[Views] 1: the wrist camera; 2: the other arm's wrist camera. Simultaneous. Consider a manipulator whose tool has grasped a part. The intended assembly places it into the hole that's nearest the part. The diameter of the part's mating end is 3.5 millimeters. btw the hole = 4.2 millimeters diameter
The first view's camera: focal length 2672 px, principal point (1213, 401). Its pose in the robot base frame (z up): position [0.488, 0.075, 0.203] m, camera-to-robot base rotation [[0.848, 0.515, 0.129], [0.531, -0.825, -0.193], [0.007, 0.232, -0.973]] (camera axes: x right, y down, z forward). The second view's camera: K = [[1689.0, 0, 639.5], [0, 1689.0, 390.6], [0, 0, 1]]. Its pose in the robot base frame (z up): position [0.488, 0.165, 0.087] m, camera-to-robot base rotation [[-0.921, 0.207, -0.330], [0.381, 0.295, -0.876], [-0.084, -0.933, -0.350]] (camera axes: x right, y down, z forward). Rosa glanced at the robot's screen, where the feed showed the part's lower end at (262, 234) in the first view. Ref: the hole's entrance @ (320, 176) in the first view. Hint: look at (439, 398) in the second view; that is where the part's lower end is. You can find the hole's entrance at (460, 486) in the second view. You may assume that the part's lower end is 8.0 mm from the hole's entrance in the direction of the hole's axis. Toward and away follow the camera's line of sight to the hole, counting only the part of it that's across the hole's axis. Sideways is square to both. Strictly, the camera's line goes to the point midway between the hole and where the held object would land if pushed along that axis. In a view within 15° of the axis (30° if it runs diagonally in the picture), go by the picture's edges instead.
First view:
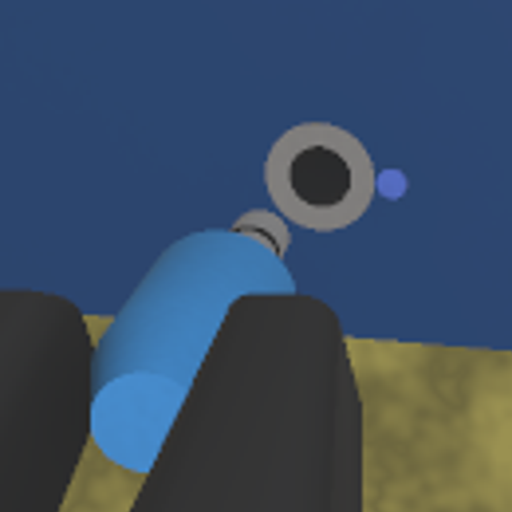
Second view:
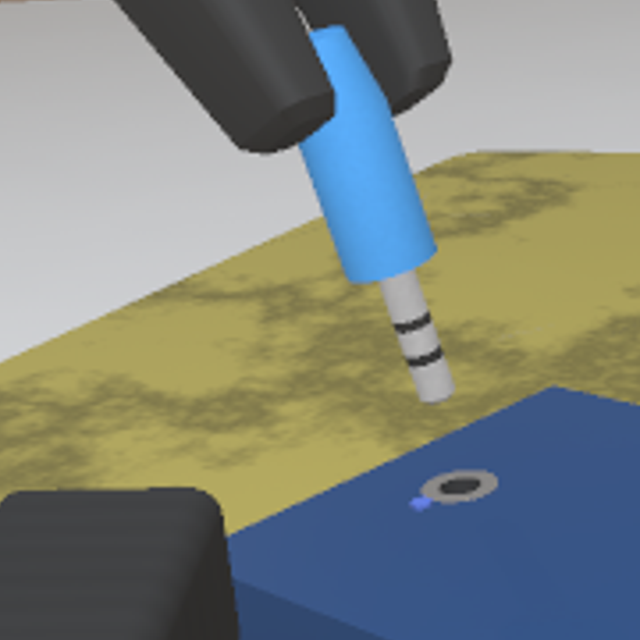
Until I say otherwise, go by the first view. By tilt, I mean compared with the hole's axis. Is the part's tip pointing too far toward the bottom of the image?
No
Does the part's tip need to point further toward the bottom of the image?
Yes
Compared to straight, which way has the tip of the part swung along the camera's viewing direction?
Away from the camera
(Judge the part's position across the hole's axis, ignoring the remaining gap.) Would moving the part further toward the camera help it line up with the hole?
Yes
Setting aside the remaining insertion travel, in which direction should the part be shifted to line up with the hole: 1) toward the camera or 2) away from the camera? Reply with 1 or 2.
1
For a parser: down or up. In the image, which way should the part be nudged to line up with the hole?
up
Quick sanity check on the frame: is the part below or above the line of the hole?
Below
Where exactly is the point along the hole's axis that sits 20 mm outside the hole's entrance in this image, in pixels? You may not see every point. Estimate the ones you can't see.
(214, 226)
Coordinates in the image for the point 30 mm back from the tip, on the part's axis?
(167, 389)
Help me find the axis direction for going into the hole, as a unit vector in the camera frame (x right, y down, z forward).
[-0.01, -0.23, 0.97]
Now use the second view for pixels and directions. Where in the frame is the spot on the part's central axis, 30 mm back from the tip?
(332, 95)
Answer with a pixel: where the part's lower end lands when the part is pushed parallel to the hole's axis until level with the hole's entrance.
(449, 476)
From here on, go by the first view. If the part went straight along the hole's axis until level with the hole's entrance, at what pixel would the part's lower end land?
(302, 213)
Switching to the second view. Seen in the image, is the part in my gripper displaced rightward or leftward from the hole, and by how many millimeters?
Leftward, 0.8 mm
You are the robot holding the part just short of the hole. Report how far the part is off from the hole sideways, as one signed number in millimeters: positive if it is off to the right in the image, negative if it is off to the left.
-0.8 mm
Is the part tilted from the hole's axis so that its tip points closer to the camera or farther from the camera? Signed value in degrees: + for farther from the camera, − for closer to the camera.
2
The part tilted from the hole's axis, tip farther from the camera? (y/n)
Yes
